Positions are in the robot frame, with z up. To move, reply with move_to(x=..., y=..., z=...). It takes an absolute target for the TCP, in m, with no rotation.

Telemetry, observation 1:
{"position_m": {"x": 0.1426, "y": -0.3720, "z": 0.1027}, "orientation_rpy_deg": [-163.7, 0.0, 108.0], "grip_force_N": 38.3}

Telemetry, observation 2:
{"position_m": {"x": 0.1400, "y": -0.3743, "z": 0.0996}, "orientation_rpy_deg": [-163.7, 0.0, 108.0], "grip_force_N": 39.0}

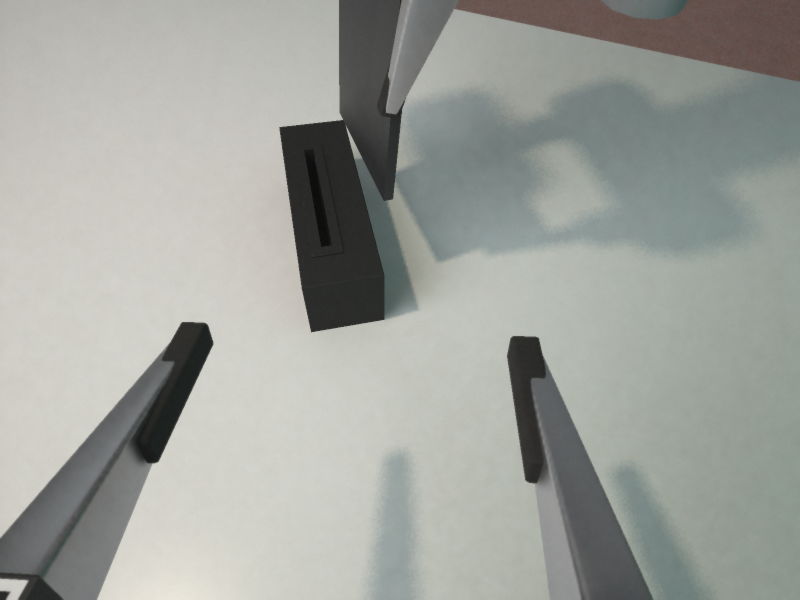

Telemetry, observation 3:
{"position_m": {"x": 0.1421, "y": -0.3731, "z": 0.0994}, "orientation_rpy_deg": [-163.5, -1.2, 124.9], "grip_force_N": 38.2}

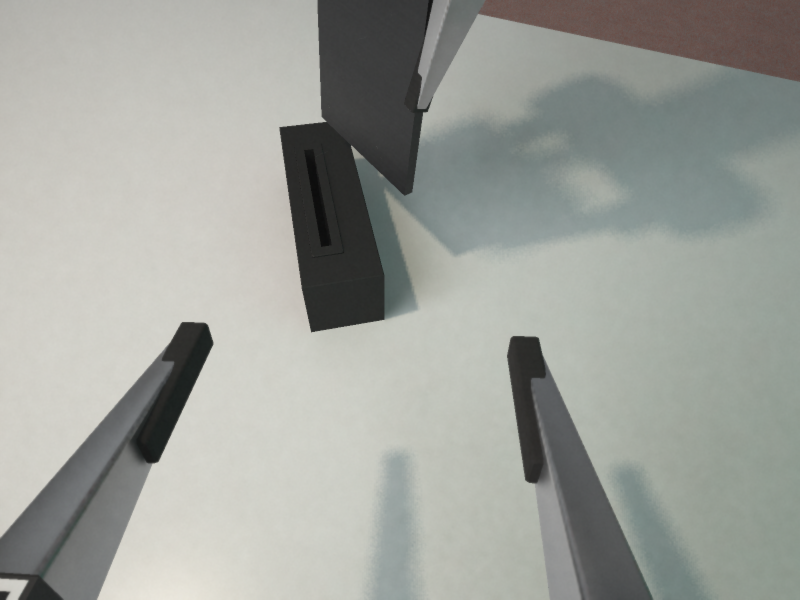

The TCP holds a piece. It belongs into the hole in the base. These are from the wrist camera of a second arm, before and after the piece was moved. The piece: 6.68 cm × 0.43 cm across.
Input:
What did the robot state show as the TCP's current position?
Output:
{"x": 0.1421, "y": -0.3731, "z": 0.0994}
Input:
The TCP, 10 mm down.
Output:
move_to(x=0.1421, y=-0.3731, z=0.0894)
